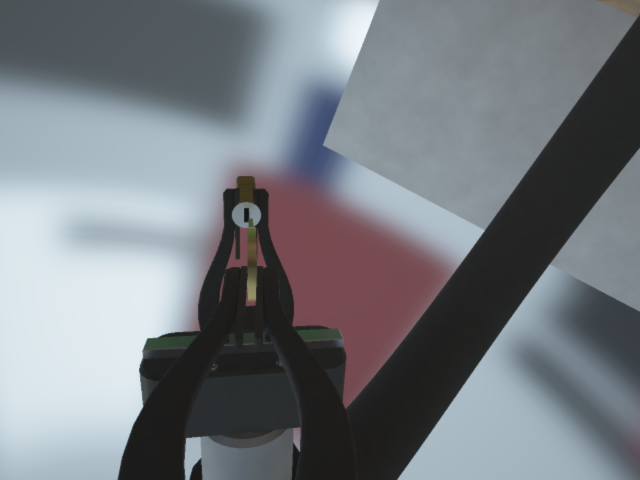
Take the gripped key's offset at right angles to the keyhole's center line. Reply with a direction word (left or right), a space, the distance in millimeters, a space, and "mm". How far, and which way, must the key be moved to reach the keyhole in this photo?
left 2 mm
